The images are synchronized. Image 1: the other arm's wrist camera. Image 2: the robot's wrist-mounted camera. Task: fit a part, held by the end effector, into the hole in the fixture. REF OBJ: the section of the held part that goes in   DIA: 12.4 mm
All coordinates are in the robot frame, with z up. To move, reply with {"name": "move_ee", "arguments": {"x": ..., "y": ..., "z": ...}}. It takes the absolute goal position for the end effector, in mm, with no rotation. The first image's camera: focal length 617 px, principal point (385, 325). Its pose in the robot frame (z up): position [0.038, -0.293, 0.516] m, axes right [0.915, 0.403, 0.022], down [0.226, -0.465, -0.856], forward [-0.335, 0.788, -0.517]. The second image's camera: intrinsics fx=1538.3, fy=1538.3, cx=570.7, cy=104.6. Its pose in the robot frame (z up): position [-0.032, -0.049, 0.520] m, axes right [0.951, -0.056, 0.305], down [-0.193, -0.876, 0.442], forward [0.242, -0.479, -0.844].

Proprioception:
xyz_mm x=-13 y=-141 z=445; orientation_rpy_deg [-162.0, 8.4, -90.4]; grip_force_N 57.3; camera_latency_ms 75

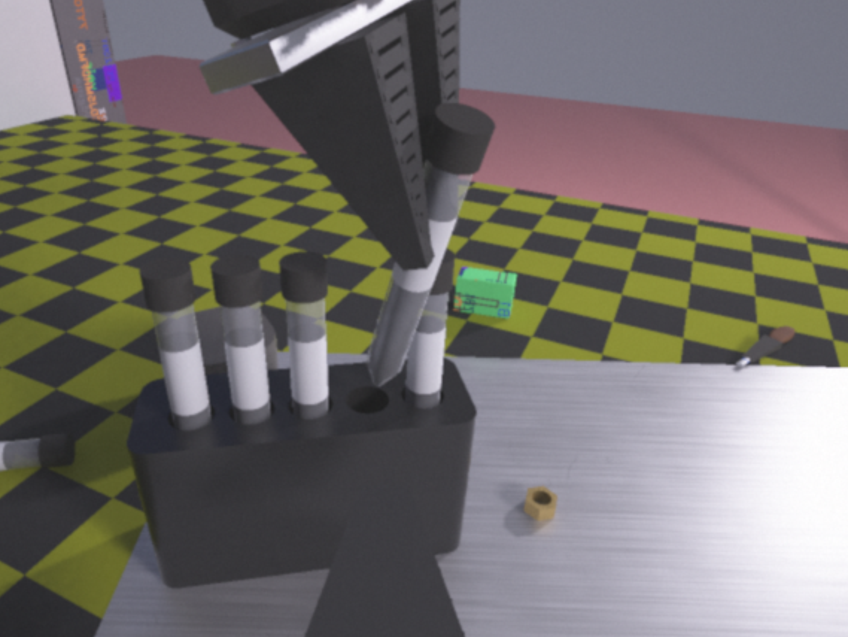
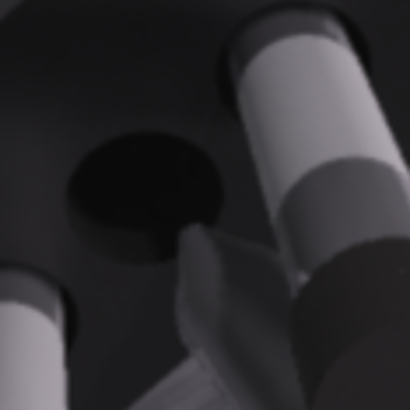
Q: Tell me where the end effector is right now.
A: x=-13 y=-141 z=445
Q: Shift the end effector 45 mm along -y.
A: {"name": "move_ee", "arguments": {"x": -13, "y": -186, "z": 445}}
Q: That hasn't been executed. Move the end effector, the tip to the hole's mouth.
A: {"name": "move_ee", "arguments": {"x": -17, "y": -141, "z": 436}}
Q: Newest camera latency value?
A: 75 ms
